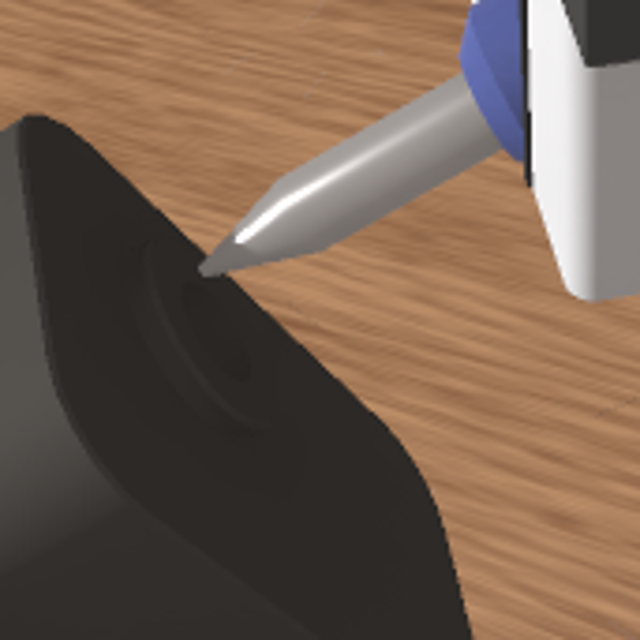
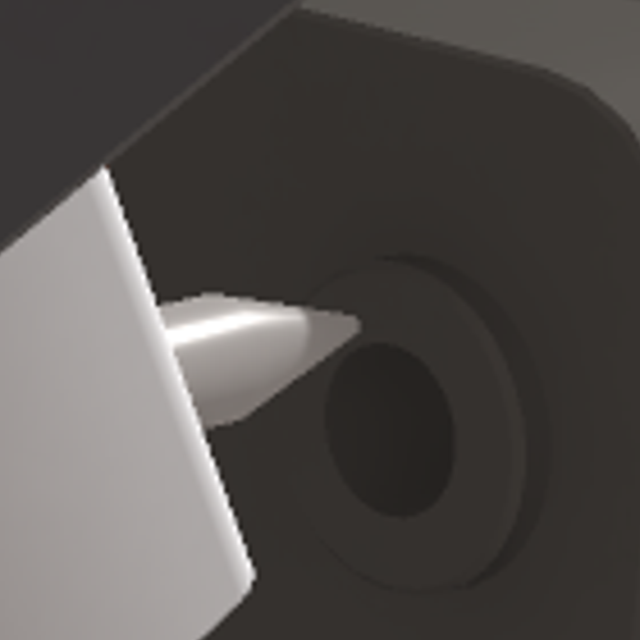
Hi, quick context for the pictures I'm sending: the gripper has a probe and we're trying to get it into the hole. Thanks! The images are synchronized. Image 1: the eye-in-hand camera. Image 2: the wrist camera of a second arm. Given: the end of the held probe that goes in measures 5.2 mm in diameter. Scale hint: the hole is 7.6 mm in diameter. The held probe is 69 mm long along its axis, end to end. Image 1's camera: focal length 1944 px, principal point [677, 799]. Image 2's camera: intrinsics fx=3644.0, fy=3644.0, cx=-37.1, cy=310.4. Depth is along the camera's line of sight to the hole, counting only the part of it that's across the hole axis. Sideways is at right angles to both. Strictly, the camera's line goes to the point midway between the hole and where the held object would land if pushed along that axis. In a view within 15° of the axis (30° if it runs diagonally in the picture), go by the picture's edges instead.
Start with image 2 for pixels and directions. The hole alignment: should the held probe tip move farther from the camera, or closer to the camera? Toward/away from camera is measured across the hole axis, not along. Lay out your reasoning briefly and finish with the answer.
Image 2: tip at [353, 324], hole at [389, 430]
Image 1: tip at [202, 271], hole at [216, 331]
Let g be the gap along the axis, d the offset away from image 2's camera, and s the offset downward in image 2
s ≈ -4.7 mm
In image 2 it looks 0.4 mm out along the axis: 0.7 g + 0.71 d + 0.02 s = 0.4
In image 1 it looks 1.3 mm out along the axis: 0.94 g - 0.14 d + 0.32 s = 1.3
Solving: g = 2.7 mm, d = -2.0 mm
=> Farther
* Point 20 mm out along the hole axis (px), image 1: [462, 187]
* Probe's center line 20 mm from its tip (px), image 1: [460, 123]
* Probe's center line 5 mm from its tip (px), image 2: [268, 345]
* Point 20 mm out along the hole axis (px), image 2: [37, 516]
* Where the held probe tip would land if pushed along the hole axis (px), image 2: [396, 315]
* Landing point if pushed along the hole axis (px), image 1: [170, 290]
